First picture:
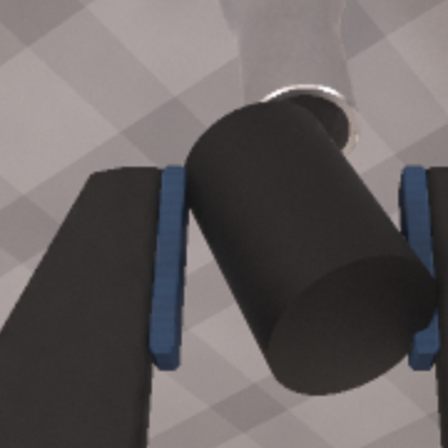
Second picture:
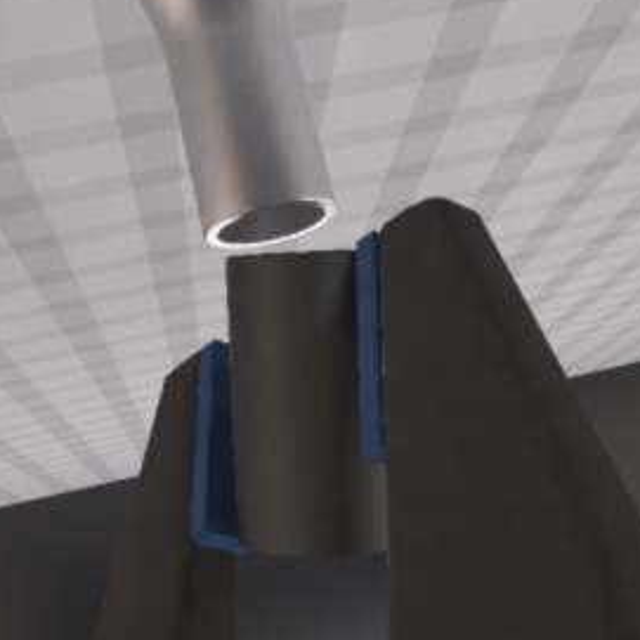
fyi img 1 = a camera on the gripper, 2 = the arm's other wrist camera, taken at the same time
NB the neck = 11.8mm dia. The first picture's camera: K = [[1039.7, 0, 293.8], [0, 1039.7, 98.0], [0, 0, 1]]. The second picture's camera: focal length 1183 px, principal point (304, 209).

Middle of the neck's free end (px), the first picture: (302, 133)
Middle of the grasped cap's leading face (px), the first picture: (255, 164)
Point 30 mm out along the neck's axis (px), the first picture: (338, 371)
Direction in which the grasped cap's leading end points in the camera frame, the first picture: [-0.38, -0.53, 0.76]
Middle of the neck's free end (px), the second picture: (271, 225)
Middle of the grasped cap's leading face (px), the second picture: (317, 251)
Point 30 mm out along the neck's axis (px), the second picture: (354, 580)
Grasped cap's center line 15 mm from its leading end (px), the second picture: (326, 436)
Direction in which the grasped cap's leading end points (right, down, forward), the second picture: [-0.05, -1.00, 0.05]
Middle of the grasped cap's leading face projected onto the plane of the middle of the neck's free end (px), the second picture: (305, 203)
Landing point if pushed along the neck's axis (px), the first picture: (252, 137)
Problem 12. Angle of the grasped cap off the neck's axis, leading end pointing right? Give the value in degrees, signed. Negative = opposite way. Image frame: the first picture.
-18
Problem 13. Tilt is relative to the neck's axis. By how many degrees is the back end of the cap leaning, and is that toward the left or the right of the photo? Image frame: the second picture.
11°, toward the left.
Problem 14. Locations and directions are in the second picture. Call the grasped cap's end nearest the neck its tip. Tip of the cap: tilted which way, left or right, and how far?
11° to the right
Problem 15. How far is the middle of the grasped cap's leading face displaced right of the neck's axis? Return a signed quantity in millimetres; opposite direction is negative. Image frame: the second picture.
+3.3
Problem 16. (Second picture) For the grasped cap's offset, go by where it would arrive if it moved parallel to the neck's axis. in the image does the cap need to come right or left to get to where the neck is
left
